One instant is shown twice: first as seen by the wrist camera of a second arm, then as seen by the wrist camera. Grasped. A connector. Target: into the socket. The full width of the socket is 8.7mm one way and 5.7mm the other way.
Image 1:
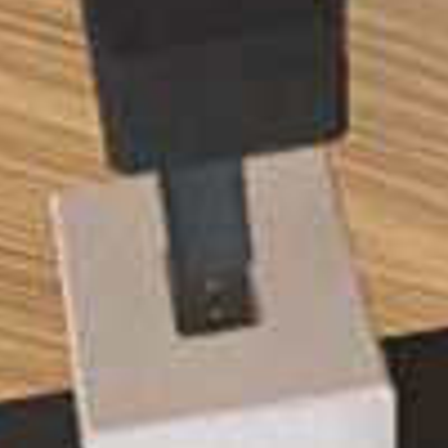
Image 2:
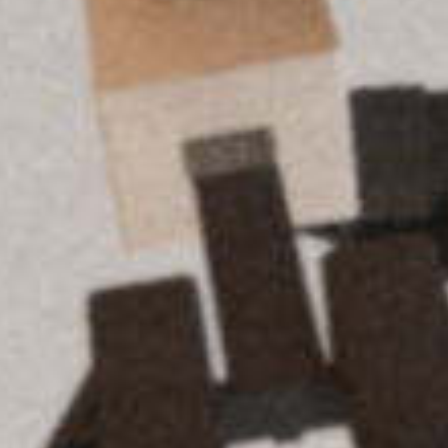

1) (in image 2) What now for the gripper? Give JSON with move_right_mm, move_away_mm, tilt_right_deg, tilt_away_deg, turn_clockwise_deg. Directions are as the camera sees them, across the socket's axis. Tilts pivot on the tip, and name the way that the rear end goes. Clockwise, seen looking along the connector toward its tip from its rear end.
{"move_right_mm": 0.0, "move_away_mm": 0.0, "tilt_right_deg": 0, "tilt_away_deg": 0, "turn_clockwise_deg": 0}

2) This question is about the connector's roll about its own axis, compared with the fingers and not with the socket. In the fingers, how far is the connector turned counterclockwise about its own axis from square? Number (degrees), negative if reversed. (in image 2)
0
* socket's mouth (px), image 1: (211, 283)
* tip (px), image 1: (205, 228)
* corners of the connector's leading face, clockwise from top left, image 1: (158, 191), (235, 178), (255, 267), (174, 281)
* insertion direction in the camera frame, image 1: [0.11, 0.63, 0.77]
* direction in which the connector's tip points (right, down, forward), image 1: [0.12, 0.63, 0.77]
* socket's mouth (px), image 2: (230, 157)
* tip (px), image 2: (237, 190)
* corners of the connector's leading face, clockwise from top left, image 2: (189, 175), (279, 160), (284, 204), (197, 219)
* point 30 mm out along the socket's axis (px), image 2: (277, 380)
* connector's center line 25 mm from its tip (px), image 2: (277, 381)
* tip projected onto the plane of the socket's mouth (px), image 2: (230, 156)
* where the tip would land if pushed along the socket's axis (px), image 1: (212, 283)
